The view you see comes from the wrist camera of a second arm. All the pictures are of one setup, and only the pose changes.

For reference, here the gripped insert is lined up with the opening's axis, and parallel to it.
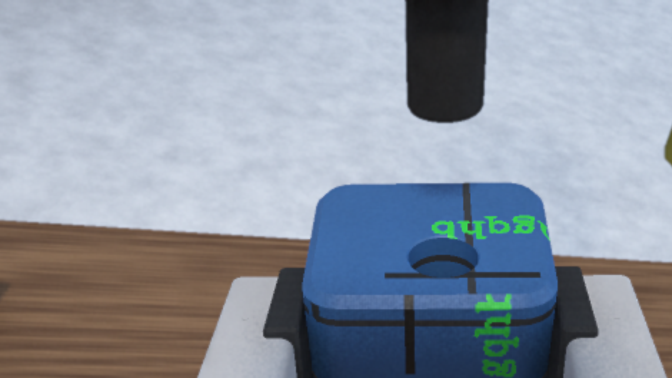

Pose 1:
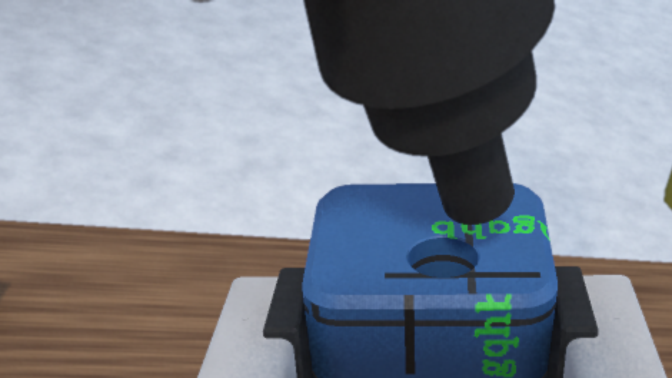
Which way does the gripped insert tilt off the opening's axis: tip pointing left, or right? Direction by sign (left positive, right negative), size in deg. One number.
-13.7
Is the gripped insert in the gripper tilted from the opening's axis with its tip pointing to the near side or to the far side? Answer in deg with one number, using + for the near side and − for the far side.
-11.4

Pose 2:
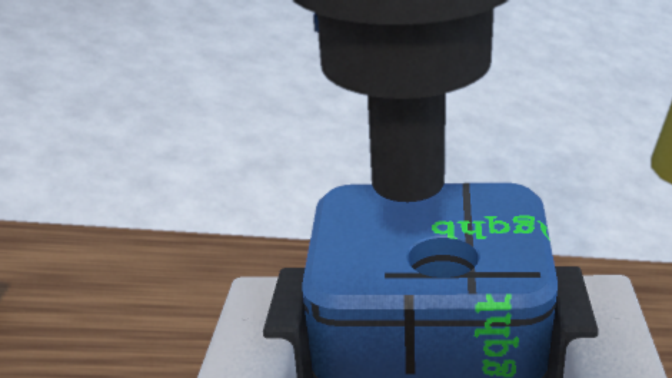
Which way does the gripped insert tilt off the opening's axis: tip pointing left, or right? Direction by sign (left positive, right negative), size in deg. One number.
0.0
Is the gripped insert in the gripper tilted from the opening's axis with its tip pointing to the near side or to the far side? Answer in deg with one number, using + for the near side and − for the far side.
0.0

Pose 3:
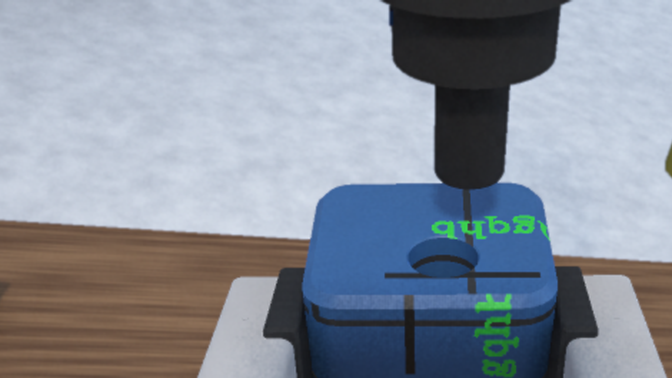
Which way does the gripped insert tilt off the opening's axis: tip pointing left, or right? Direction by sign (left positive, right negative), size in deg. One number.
0.0
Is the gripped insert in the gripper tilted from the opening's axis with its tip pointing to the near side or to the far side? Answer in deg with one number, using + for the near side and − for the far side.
0.0

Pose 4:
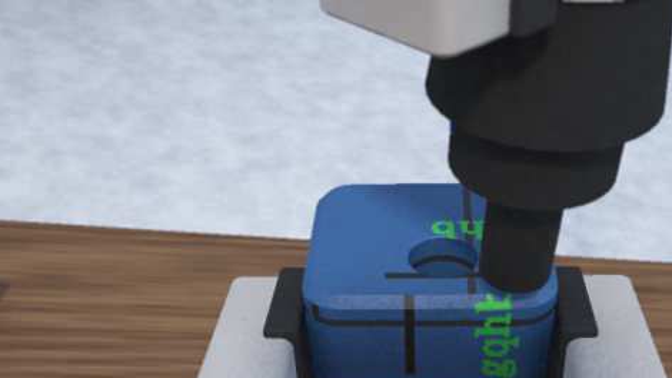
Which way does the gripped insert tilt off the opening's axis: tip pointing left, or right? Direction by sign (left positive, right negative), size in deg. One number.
+3.5
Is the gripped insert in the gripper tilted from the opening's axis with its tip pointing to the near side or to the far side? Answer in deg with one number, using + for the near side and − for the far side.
-1.9

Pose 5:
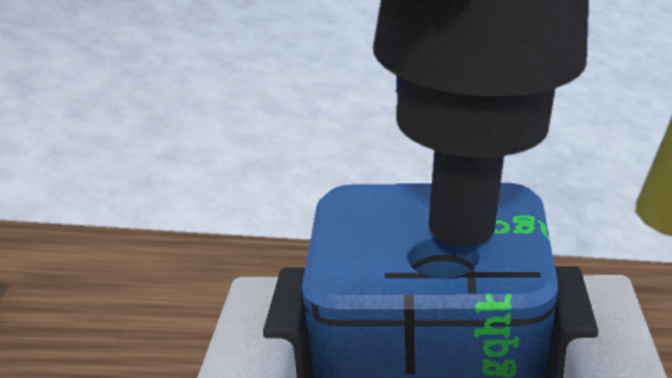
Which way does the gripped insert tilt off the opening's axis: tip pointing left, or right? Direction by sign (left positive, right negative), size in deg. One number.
+3.5
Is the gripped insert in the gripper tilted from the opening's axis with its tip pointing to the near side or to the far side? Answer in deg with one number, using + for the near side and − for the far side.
+1.5

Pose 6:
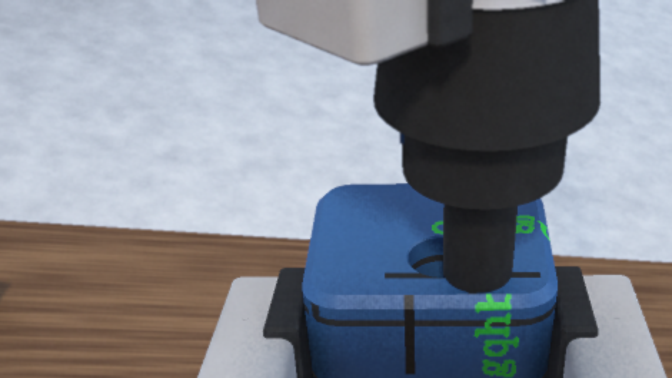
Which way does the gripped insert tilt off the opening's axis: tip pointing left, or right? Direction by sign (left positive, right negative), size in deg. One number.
0.0
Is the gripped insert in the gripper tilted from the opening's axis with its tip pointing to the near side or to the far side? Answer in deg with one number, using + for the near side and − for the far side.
0.0

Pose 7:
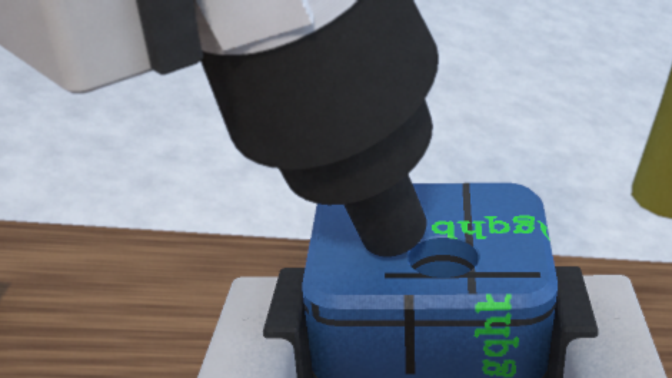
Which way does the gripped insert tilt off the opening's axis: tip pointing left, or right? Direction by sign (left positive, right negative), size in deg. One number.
-15.9
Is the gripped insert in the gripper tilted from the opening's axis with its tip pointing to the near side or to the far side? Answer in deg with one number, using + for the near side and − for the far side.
-13.3
